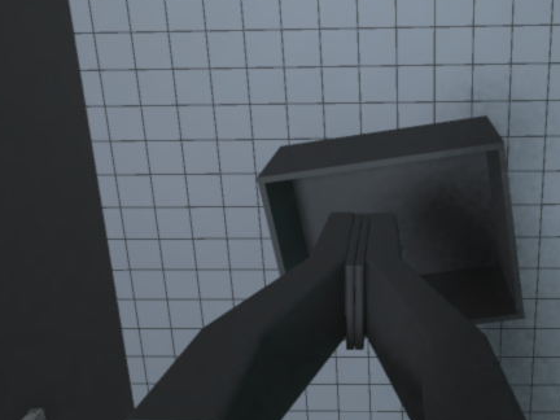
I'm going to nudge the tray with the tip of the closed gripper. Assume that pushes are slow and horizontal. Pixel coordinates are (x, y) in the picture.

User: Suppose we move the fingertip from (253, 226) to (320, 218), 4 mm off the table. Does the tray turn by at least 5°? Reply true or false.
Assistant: false
